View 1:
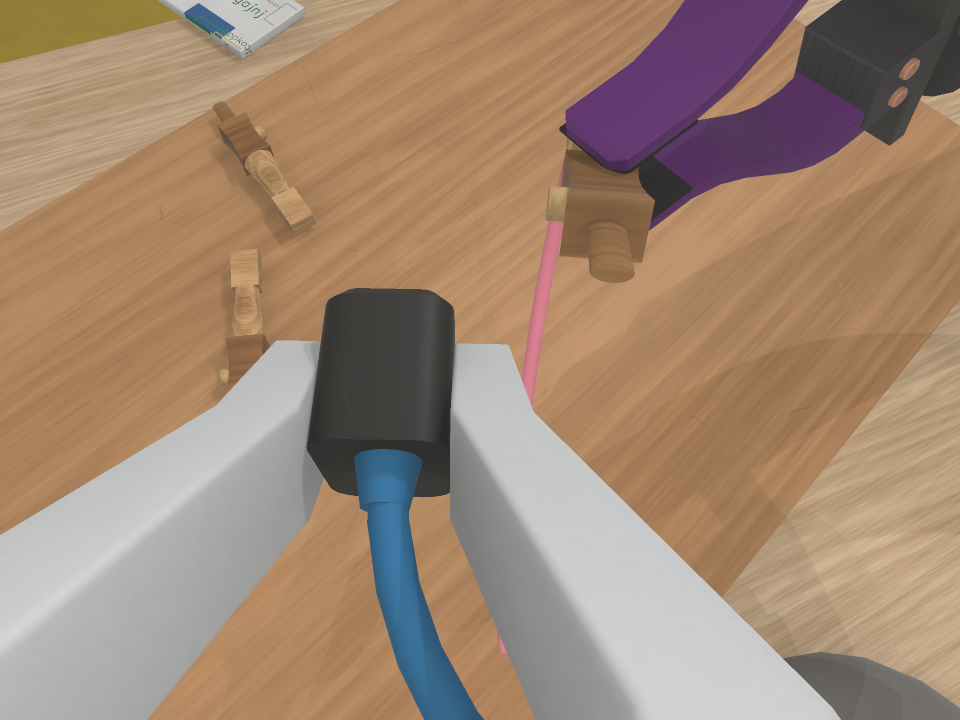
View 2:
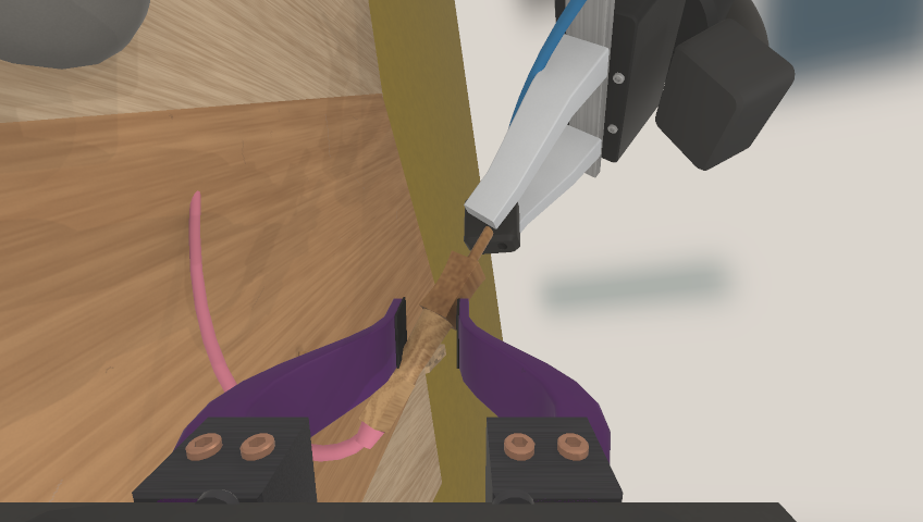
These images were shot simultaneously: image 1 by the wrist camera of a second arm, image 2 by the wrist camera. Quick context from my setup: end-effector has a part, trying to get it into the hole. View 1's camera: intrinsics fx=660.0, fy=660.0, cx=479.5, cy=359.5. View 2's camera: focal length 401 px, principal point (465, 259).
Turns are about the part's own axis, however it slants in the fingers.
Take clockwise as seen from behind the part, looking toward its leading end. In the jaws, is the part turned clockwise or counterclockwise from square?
Counterclockwise
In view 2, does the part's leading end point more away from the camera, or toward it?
Away
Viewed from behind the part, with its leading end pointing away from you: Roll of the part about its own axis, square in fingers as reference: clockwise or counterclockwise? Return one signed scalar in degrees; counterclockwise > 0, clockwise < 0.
15
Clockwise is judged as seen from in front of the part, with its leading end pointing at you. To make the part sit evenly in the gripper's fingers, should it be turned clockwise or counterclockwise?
Counterclockwise
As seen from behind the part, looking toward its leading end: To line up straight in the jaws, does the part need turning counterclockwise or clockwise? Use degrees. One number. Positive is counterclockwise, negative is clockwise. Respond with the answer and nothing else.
-15
